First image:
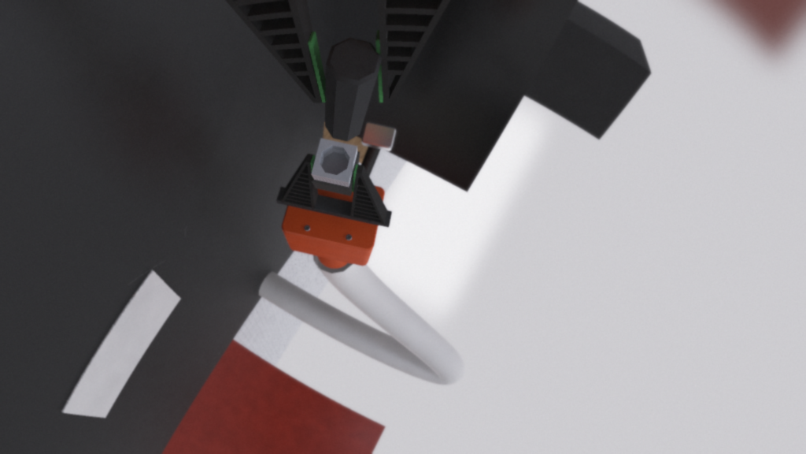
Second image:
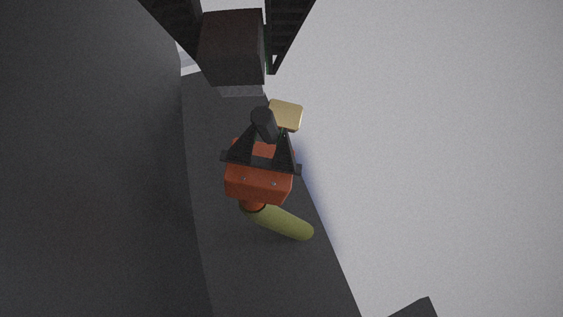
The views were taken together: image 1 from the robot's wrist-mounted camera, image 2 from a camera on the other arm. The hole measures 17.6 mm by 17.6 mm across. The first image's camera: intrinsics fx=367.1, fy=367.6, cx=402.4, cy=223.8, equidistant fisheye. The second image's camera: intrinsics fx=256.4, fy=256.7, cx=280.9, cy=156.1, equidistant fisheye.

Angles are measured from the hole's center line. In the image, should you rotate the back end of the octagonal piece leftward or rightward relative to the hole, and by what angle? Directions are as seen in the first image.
Leftward, 4°
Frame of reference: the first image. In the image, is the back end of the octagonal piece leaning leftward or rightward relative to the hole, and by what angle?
Rightward, 4°
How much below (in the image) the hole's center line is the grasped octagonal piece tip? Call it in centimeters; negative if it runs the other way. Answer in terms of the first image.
-0.5
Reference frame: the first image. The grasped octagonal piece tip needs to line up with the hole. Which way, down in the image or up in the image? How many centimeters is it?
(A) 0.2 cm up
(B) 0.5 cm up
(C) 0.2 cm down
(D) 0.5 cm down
D
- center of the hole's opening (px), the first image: (334, 159)
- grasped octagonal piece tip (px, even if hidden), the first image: (344, 124)
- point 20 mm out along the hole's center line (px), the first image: (332, 151)
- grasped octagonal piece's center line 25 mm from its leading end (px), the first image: (347, 104)
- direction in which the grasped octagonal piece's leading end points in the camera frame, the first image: [-0.20, 0.07, 0.98]
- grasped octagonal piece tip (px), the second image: (261, 115)
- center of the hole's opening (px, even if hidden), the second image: (243, 77)
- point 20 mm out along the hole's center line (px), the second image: (248, 91)
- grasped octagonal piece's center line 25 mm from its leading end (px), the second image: (265, 125)
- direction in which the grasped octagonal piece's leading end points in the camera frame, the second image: [-0.08, -0.17, -0.98]
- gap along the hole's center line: 5.1 cm
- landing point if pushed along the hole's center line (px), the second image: (253, 87)
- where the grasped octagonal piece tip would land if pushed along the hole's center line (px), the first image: (345, 152)
